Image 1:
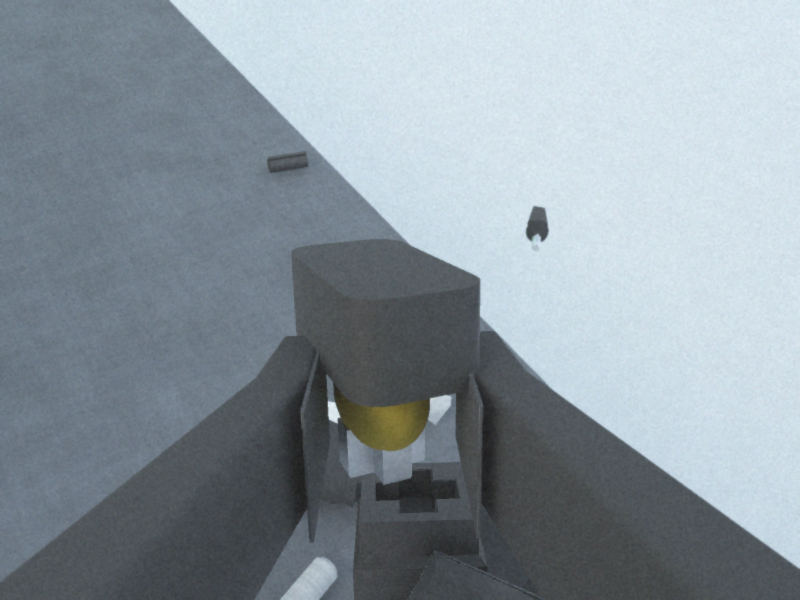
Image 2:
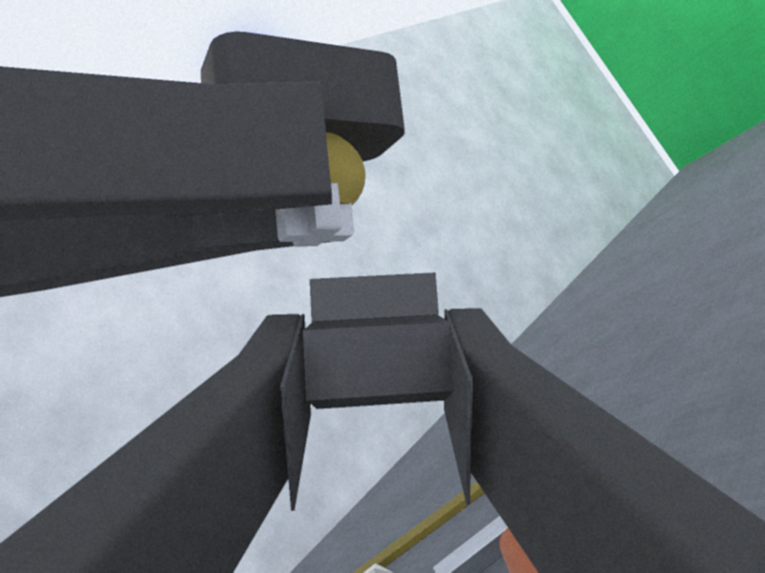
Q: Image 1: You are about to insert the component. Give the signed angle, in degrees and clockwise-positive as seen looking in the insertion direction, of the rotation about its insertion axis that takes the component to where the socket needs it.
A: +21.6°

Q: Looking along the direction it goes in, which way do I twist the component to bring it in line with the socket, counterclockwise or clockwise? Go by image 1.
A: Twist it 21.6° clockwise.

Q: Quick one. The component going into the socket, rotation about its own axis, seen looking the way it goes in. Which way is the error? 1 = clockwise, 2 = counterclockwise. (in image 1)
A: 2

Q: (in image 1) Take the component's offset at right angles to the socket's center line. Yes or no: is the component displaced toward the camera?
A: Yes

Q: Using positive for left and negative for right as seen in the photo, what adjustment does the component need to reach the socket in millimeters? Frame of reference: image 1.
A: -7 mm

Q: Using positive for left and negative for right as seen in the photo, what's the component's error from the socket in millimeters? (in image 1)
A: +7 mm

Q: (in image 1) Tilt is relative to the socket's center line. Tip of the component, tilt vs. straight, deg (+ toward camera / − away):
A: -2.8°

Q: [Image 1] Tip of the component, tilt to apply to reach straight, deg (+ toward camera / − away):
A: 2.8°

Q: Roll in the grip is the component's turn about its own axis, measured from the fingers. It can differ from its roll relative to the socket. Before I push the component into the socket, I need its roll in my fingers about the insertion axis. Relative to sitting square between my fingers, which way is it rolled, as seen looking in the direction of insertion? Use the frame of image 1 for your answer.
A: Counterclockwise
